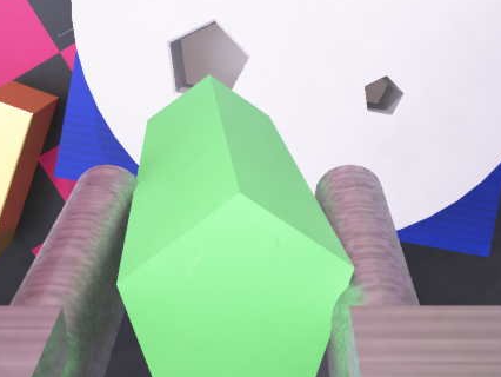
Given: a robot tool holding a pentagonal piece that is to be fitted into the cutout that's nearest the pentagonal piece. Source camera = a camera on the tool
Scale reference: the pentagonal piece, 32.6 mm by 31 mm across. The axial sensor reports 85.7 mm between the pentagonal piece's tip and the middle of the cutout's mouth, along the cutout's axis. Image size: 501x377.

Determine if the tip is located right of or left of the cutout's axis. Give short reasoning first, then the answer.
Tip at (209, 137), cutout at (206, 63)
Gap along the axis ≈ 85.7 mm
Pushed straight in, it lands at (229, 94)
Its miss has a component of 22.9 px right
Scale that way ≈ 2.42 px/mm
Offset = 22.9 / 2.42 = 9.5 mm
Answer: right
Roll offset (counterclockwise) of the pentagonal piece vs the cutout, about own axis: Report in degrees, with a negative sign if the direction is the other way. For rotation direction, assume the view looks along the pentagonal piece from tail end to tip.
10
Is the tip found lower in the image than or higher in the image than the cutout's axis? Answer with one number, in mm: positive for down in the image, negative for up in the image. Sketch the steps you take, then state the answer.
Tip at (209, 137), cutout at (206, 63)
Gap along the axis ≈ 85.7 mm
Pushed straight in, it lands at (229, 94)
Its miss has a component of 31.1 px down in the image
Scale that way ≈ 2.42 px/mm
Offset = 31.1 / 2.42 = 12.9 mm
Answer: 12.9
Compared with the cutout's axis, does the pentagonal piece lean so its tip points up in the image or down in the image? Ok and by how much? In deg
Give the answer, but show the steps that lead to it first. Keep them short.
Tip at (209, 137)
50 mm back along its center line: (223, 218)
If it were straight, that would be at (183, 193)
The difference has a component of 26.6 px down in the image
At about 5.34 px/mm, that's 26.6 / 5.34 = 5.0 mm
Its tail end leans asin(5.0 / 50) = 6° that way, so its tip points up in the image
Answer: up, 6°
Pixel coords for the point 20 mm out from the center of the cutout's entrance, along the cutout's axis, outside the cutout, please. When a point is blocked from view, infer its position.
(201, 67)
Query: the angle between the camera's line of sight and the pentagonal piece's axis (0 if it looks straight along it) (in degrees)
18°
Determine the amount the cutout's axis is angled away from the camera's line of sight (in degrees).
7°
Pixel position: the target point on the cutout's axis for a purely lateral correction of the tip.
(174, 89)
